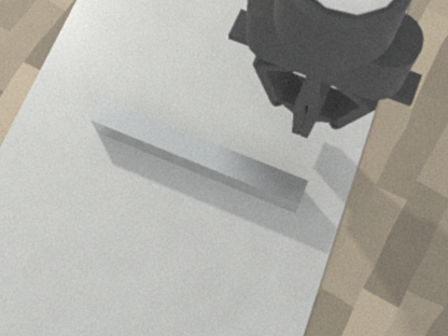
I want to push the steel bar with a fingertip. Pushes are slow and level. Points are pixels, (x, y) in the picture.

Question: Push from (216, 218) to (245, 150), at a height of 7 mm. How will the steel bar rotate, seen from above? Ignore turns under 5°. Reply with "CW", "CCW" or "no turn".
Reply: CCW
